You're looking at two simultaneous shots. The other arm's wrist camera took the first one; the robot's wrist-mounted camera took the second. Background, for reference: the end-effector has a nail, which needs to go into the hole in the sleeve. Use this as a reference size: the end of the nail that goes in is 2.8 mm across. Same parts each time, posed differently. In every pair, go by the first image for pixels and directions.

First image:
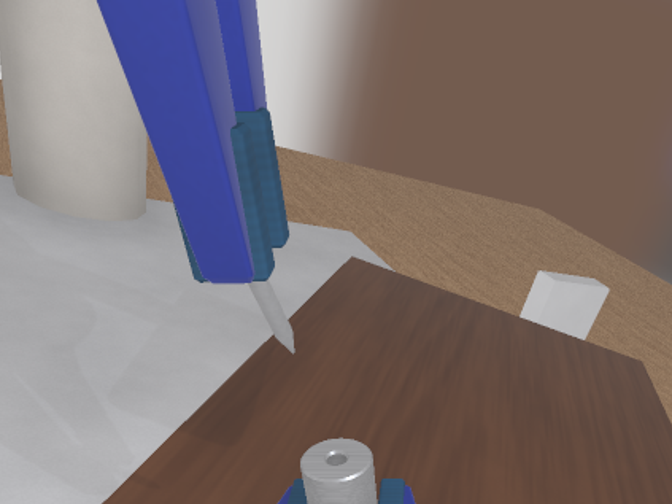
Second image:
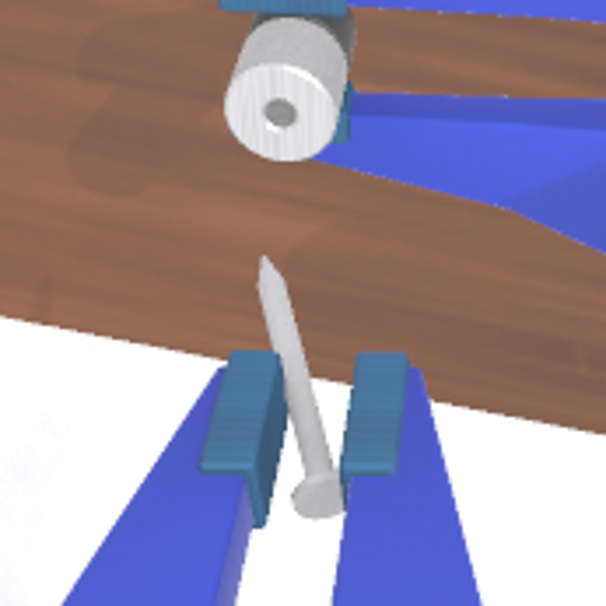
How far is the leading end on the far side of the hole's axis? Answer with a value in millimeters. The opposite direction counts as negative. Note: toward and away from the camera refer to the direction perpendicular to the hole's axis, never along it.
0
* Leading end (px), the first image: (293, 352)
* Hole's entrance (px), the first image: (336, 457)
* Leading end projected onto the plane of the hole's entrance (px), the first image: (313, 462)

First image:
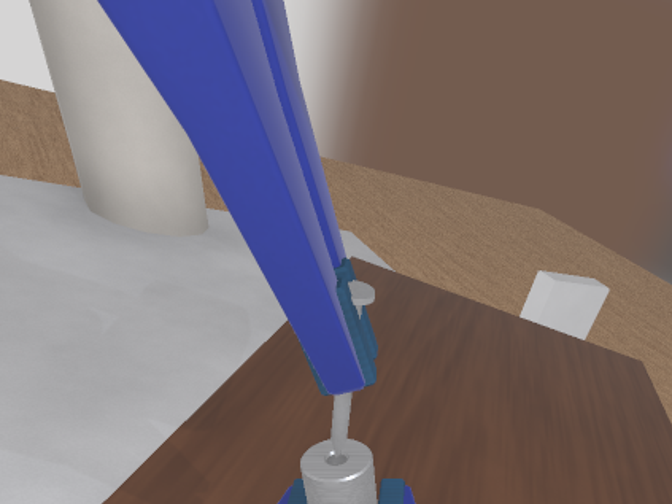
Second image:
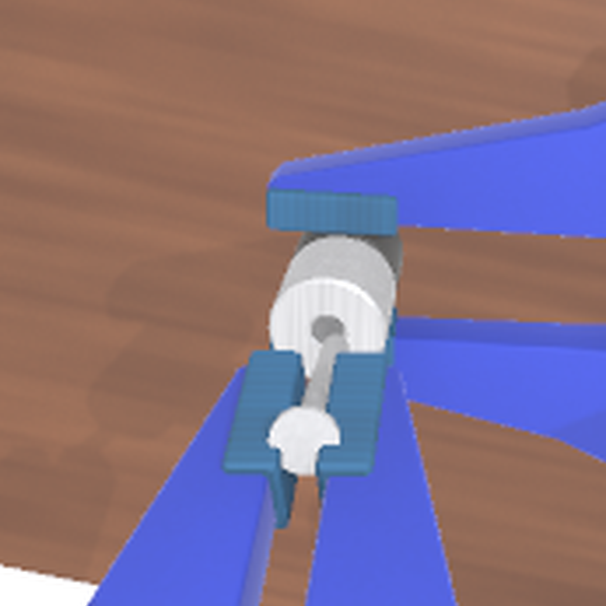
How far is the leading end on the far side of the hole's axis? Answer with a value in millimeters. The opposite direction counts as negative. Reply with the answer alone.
-2
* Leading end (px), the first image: (336, 456)
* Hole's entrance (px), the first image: (336, 457)
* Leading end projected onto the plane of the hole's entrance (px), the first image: (337, 463)

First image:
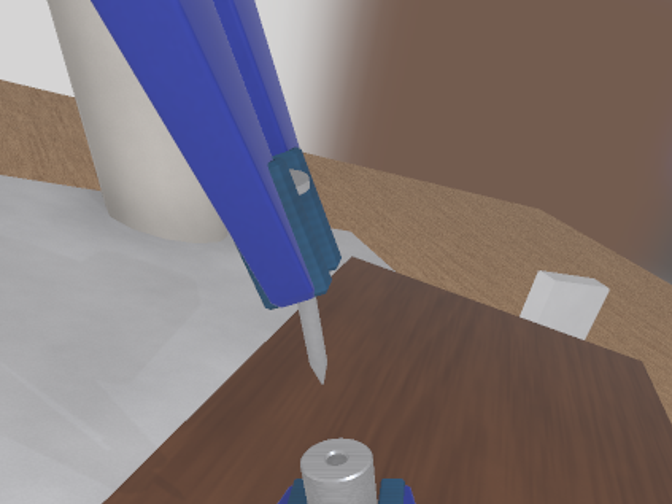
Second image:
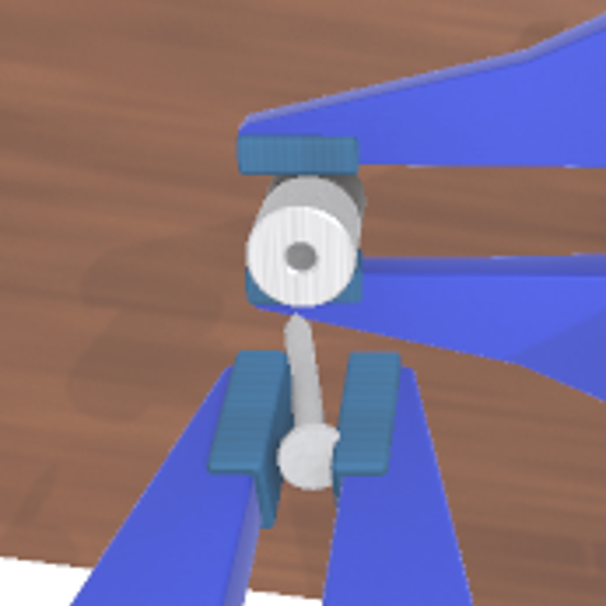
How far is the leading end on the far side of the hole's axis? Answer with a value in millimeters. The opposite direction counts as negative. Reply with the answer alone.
-1
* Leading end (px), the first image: (322, 383)
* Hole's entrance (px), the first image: (336, 457)
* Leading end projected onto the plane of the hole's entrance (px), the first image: (334, 461)

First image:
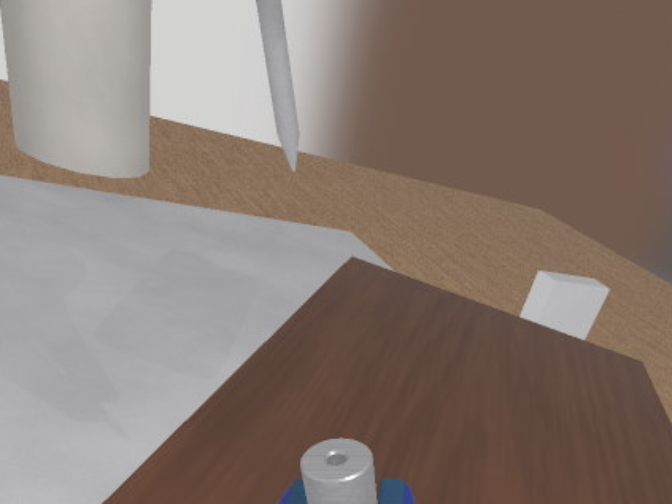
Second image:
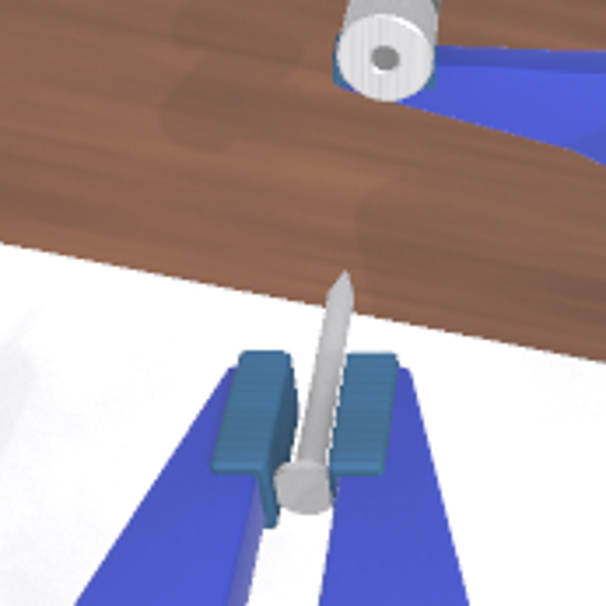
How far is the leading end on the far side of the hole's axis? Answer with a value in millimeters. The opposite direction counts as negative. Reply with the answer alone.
0
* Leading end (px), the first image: (293, 171)
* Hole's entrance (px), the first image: (336, 457)
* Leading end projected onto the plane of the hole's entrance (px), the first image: (336, 457)
